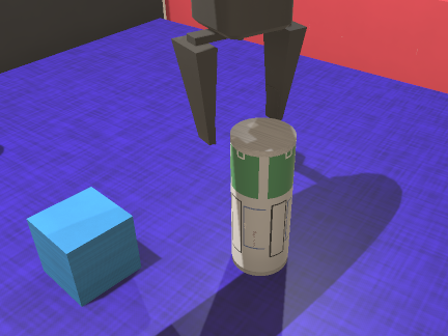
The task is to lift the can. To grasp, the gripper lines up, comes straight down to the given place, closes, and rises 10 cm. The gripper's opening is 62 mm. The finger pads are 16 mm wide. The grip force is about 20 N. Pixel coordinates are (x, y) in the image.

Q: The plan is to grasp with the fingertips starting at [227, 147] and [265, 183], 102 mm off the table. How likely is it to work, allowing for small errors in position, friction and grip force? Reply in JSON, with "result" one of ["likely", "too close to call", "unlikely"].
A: {"result": "unlikely"}
